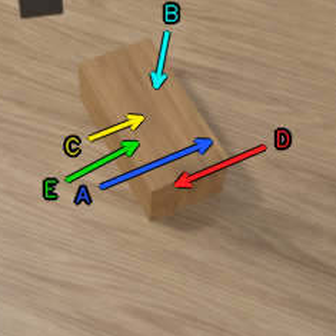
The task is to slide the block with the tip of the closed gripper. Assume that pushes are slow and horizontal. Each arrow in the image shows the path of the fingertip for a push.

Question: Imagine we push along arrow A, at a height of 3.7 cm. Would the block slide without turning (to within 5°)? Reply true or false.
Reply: false
